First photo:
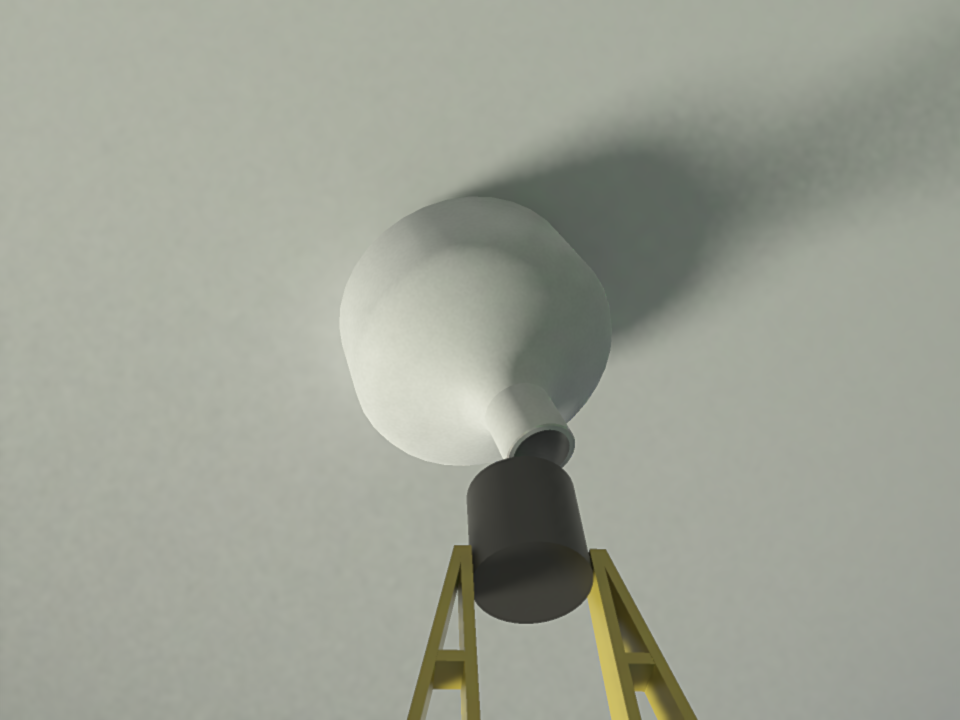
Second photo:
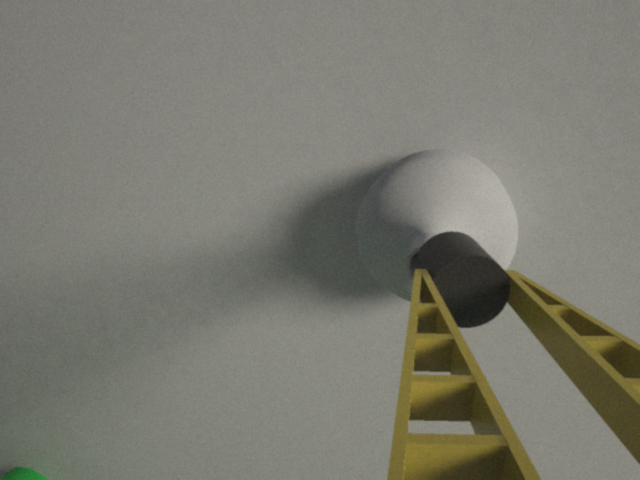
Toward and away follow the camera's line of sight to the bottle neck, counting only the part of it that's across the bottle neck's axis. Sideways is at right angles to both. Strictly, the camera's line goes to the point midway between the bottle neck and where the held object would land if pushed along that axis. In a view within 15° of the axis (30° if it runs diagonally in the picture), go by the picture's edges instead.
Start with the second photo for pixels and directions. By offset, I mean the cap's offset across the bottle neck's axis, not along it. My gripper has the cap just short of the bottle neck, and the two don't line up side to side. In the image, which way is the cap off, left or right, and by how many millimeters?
Right, 6.2 mm

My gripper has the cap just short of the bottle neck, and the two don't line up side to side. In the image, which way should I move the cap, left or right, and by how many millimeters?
Left, 6.2 mm

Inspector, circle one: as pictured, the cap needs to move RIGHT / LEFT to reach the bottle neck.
Left

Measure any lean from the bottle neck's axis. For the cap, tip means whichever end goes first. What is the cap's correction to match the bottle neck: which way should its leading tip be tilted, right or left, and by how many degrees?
Right, 14.4 degrees

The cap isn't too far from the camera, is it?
No, it isn't.

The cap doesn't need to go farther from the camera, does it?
Yes, it does.

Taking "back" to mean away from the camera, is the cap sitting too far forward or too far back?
too far forward
